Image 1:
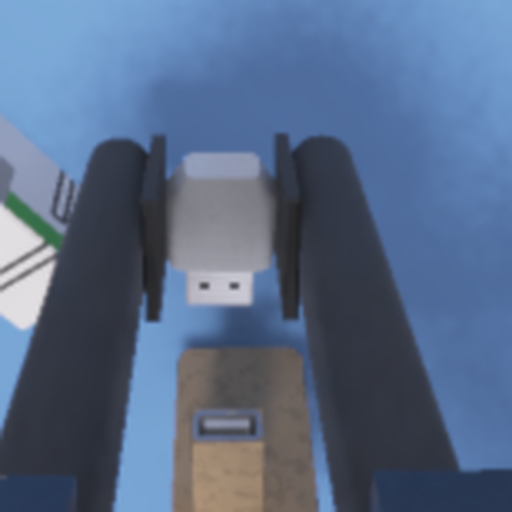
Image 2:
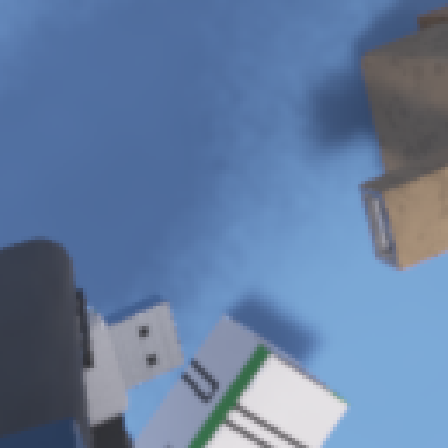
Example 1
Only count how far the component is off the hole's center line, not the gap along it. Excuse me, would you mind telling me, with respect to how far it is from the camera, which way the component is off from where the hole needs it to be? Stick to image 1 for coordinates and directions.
Too near the camera
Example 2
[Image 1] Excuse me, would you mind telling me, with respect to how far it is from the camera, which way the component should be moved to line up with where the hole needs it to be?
Farther from the camera
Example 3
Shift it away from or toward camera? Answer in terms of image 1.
Away
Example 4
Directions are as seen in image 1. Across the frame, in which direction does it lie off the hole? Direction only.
left
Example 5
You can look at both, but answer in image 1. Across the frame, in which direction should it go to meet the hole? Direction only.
right
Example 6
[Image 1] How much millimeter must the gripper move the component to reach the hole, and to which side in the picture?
1.5 mm to the right
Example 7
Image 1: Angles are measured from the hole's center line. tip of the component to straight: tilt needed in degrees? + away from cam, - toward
-6°
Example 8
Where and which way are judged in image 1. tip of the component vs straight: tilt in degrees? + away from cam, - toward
+6°
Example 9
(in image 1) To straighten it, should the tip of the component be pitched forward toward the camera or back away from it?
The tip should be pitched forward toward the camera.
